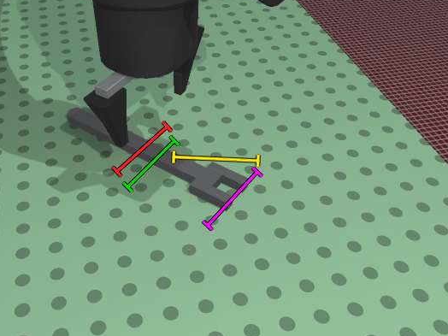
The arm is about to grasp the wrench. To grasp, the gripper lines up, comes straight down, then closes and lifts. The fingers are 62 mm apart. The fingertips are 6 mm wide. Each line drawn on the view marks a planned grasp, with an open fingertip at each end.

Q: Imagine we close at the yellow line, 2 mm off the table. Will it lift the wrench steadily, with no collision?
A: No
